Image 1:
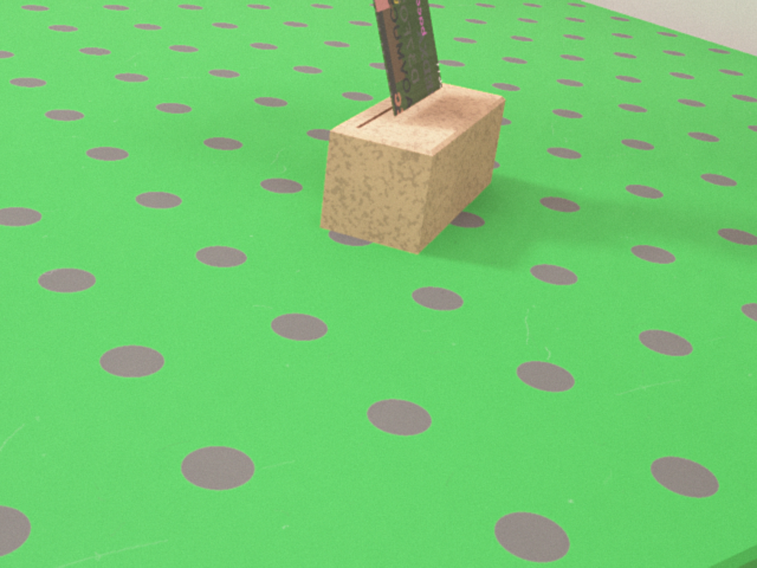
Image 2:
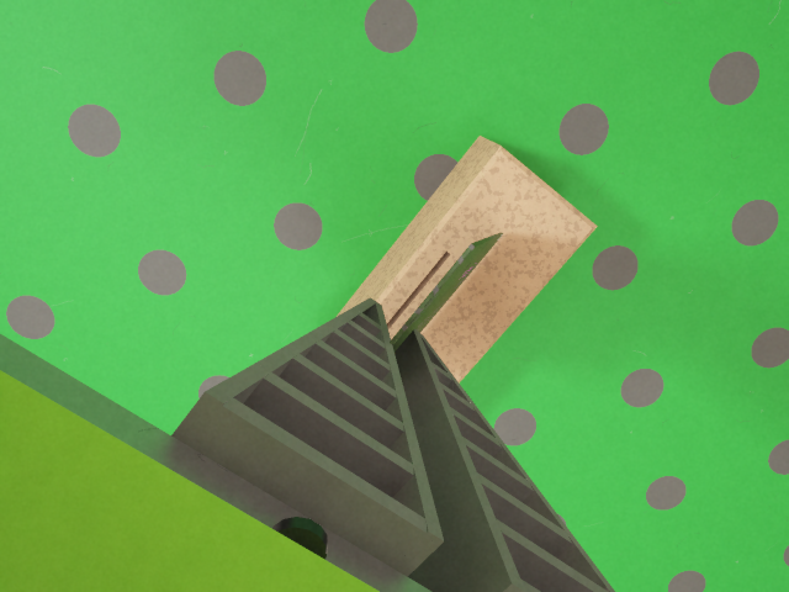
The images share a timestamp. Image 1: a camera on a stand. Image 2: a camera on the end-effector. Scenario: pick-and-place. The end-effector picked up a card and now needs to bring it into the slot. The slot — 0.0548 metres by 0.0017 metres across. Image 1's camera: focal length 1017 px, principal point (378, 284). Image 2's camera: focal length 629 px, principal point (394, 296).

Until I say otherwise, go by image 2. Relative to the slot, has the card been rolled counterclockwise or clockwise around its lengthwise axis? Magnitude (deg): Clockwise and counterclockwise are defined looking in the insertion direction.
0°
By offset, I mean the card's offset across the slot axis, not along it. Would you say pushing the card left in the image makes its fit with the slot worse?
No
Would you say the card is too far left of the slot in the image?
No
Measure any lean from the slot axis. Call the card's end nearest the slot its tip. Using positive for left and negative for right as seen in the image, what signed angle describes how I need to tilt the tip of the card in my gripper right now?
12°
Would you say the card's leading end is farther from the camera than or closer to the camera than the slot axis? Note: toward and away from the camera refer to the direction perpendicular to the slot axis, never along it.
closer
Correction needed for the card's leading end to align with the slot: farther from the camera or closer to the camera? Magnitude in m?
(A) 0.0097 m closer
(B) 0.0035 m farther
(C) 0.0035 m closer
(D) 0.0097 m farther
B
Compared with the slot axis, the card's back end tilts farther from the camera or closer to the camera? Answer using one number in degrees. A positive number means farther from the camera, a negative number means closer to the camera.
-15
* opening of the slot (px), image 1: (385, 111)
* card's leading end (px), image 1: (419, 101)
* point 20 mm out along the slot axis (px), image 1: (391, 60)
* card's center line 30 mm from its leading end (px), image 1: (406, 24)
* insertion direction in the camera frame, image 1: [-0.12, 0.89, 0.43]
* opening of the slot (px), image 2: (393, 319)
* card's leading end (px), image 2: (445, 300)
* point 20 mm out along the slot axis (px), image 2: (396, 344)
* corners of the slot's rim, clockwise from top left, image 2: (445, 252), (449, 256), (345, 381), (341, 378)
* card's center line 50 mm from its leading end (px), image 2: (414, 328)
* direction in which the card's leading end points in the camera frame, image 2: [0.22, -0.12, 0.97]
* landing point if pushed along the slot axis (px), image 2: (444, 297)
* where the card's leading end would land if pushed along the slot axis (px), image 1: (418, 107)
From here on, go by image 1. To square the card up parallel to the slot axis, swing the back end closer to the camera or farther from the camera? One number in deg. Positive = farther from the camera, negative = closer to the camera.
-6
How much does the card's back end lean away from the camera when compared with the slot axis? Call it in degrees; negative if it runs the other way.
6
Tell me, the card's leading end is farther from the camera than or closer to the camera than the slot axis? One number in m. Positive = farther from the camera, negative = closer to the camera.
0.0118
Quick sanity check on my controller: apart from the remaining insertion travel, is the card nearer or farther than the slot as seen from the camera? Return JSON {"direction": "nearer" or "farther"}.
{"direction": "farther"}
